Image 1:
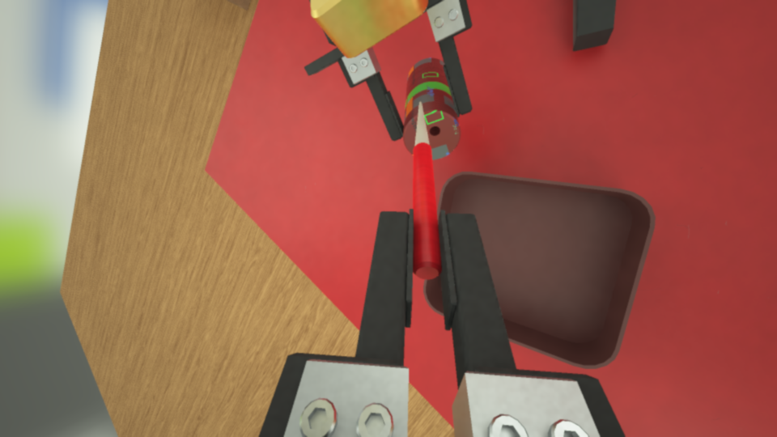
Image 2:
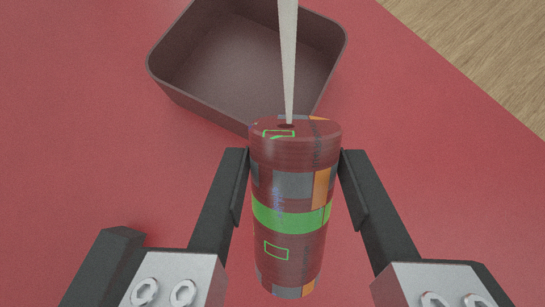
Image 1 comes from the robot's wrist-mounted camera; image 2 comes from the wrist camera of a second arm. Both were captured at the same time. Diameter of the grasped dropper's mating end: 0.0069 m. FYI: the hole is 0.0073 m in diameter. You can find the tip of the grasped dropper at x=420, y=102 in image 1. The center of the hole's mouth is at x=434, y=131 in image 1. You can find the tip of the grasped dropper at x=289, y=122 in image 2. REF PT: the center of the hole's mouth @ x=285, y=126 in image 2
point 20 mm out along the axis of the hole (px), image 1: x=436, y=149
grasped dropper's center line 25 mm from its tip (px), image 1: x=421, y=121
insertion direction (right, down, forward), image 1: [0.08, -0.77, 0.63]
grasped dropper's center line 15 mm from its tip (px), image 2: x=288, y=57
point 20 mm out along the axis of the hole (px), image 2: x=287, y=71
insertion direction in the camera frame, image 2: [-0.01, 0.92, 0.39]
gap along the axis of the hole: 7.7 mm
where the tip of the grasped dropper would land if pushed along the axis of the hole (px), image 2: x=288, y=150
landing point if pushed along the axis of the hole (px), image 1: x=420, y=96
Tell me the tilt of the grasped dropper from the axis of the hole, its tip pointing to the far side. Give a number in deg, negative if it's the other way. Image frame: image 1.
6
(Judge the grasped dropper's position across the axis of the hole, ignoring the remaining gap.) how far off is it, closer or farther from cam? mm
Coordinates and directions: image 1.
closer, 24.4 mm
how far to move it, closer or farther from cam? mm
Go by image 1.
farther, 24.4 mm
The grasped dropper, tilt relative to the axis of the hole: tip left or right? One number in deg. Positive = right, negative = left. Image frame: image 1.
-1
